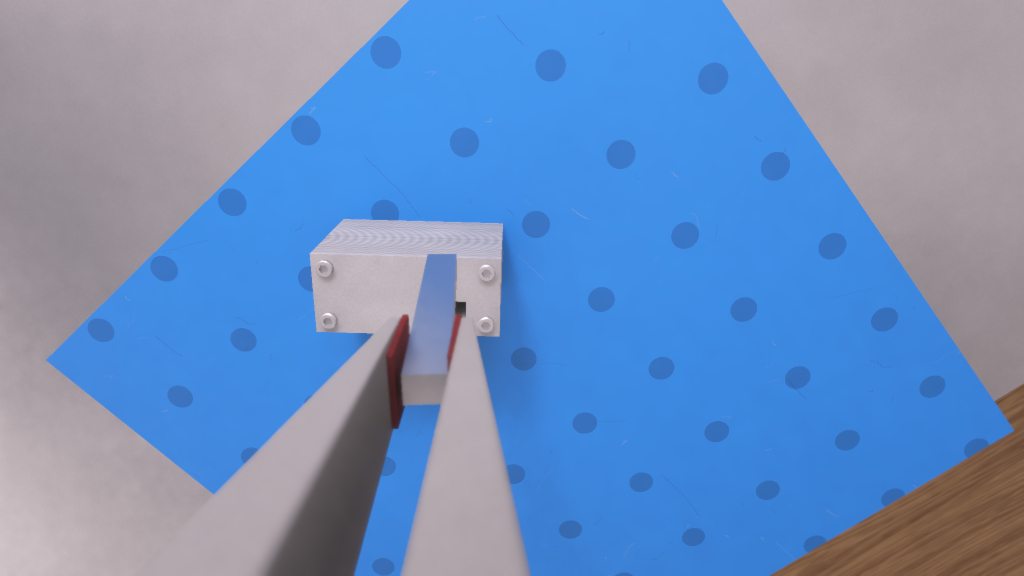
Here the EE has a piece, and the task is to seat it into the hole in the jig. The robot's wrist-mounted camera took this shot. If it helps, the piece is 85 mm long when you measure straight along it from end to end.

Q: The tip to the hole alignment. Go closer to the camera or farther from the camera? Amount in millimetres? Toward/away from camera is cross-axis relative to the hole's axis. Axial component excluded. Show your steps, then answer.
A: Tip at [442, 263], hole at [452, 311]
Gap along the axis ≈ 39.1 mm
Pushed straight in, it lands at [453, 230]
Its miss has a component of 77.7 px closer to the camera
Scale that way ≈ 2.42 px/mm
Offset = 77.7 / 2.42 = 32.1 mm
=> farther, 32.1 mm
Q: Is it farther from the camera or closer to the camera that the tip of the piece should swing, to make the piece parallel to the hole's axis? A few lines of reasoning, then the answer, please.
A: If it were straight, the piece would be seen about 20° from end-on
It's seen about 17° from end-on
Its back end leans 20 - 17 = 3° closer to the camera, so its tip points farther from the camera
=> closer
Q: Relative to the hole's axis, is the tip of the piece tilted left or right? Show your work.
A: Tip at [442, 263]
50 mm back along its center line: [434, 322]
If it were straight, that would be at [421, 328]
The difference has a component of 11.0 px right
At about 4.05 px/mm, that's 11.0 / 4.05 = 2.7 mm
Its back end leans asin(2.7 / 50) = 3° that way, so its tip points left
=> left
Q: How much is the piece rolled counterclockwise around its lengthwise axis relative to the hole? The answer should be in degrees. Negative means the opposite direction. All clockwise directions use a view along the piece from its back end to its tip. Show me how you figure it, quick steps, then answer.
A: Across its tip, its midline runs from [428, 264] to [456, 263]
Matched to the hole, that would run from [428, 263] to [456, 264]
So it's rolled about 2° counterclockwise
=> +2
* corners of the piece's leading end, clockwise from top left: [427, 254], [456, 253], [457, 273], [428, 274]
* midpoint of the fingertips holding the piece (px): [433, 348]
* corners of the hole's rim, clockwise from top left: [439, 301], [466, 302], [466, 320], [439, 320]
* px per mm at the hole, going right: 2.5
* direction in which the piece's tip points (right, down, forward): [-0.06, -0.33, 0.94]
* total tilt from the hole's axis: 4°
